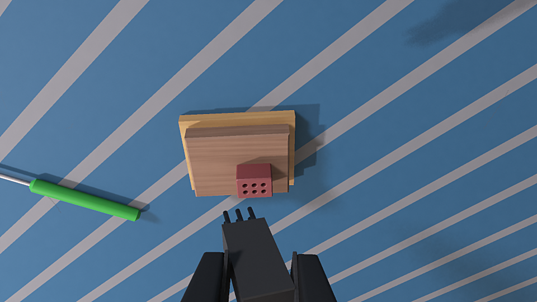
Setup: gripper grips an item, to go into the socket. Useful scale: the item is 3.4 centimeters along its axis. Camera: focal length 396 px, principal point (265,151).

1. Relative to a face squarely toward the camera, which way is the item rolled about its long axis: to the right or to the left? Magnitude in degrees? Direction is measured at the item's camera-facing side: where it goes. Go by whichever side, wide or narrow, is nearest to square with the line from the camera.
Right, 13°

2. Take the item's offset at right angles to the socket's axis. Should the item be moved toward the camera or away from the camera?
away from the camera

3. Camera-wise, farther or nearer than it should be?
Nearer

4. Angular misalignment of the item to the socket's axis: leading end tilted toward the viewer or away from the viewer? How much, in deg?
Away, 13°

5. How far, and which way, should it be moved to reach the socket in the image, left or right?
5.5 mm right

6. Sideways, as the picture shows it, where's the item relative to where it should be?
Too far left

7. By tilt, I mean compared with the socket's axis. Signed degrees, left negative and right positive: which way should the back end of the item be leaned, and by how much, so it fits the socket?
-13°

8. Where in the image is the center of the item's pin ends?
(237,215)

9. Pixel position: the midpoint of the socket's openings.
(254,188)

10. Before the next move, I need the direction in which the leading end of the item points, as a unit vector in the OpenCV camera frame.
[-0.26, -0.43, 0.86]

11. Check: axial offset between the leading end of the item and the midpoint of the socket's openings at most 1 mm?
No

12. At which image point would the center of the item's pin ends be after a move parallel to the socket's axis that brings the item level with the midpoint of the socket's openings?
(239,145)

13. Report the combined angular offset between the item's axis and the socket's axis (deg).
18°
